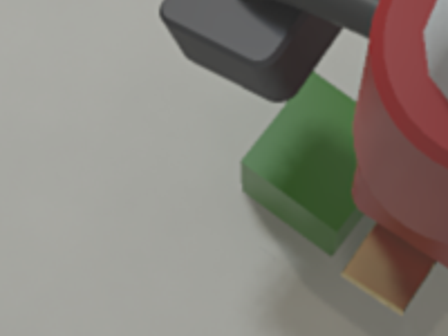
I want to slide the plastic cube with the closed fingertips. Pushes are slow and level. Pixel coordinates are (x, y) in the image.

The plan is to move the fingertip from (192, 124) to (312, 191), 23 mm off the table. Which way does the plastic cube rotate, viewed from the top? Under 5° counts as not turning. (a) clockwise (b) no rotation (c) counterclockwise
c
